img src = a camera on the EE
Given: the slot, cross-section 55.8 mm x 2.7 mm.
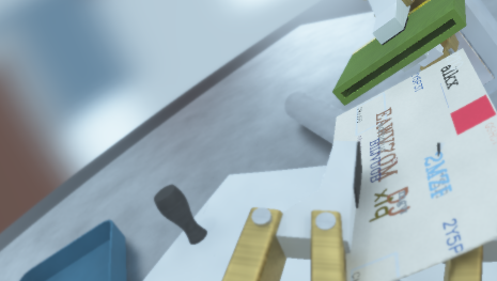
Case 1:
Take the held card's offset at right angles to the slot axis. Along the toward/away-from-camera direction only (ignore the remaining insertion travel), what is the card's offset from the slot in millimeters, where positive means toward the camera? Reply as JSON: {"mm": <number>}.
{"mm": -4}

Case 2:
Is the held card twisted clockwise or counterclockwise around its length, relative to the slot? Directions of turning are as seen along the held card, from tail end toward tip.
Clockwise

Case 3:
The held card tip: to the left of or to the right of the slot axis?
Right

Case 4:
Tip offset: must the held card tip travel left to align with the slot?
Yes

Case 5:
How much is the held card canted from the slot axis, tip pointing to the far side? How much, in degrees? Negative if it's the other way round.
5

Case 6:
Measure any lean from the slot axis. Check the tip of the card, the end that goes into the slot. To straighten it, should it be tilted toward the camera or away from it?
Toward the camera

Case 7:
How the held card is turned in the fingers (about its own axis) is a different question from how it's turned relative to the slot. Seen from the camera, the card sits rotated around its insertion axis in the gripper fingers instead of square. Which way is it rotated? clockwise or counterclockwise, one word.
counterclockwise

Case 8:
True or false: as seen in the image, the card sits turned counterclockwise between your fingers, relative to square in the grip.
True

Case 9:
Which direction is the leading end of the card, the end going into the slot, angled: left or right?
left
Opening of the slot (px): [395, 60]
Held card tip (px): [398, 84]
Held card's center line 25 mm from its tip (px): [403, 118]
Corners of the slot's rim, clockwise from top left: [340, 93], [452, 18], [456, 23], [345, 98]
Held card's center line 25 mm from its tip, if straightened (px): [388, 121]
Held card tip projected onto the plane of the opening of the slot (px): [402, 71]
